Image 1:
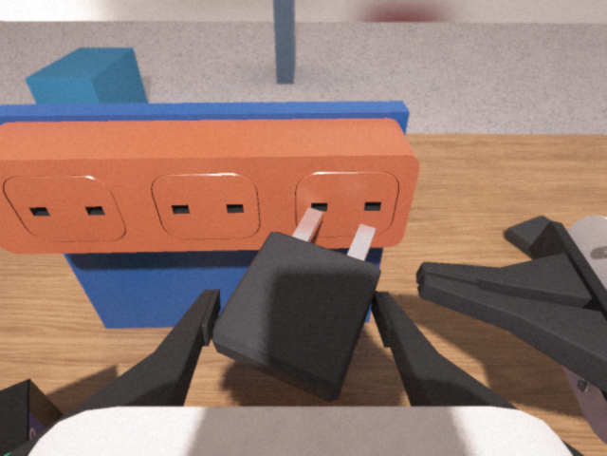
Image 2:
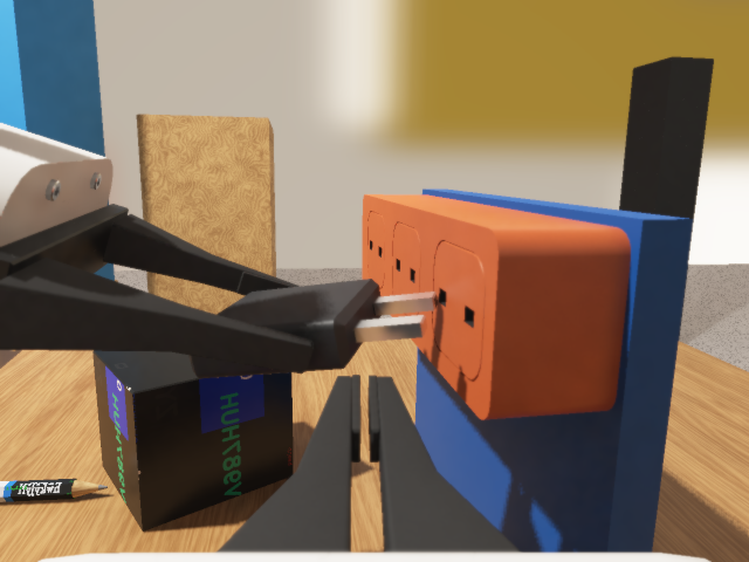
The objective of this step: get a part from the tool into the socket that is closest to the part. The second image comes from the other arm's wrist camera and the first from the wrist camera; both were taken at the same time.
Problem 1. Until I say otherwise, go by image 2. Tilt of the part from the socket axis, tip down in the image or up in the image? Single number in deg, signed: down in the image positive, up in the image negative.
-3
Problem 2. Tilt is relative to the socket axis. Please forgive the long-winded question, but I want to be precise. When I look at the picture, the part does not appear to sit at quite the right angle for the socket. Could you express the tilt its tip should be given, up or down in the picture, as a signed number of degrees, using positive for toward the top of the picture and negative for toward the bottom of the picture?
-3°
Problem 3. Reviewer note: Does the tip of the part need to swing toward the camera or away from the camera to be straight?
The tip needs to swing 27° away from the camera.
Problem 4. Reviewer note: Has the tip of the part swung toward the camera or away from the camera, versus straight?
The tip has swung 27° toward the camera.
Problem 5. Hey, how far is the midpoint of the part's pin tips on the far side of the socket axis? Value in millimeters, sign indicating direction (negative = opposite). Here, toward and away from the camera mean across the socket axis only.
3
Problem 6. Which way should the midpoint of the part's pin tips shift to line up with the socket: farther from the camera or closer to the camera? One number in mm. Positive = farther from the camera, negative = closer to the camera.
-3
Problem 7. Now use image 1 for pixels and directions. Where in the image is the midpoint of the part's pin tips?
(341,220)
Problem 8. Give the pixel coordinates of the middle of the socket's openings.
(345,206)
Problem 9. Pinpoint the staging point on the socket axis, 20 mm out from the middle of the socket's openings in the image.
(352,239)
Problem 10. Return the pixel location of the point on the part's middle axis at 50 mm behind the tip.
(290,328)
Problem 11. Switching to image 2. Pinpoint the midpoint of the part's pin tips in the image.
(430,312)
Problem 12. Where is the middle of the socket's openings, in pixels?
(455,306)
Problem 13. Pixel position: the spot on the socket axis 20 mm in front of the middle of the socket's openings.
(383,308)
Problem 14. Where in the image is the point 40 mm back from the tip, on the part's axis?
(297,324)
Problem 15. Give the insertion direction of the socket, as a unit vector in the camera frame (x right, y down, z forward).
[0.98, -0.02, 0.19]
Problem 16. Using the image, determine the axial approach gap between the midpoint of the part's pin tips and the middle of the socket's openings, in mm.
6 mm
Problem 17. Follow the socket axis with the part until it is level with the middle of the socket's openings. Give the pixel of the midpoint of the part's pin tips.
(451,311)
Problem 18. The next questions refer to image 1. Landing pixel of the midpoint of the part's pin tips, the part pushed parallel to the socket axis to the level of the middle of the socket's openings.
(339,211)
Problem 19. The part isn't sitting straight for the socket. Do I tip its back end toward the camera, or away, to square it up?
Toward
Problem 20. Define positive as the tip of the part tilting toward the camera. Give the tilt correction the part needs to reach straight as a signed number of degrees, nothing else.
-5
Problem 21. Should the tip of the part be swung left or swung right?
It should be swung left.
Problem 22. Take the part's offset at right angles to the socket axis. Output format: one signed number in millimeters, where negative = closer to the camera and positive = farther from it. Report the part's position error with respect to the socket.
2
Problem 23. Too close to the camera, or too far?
Too far.
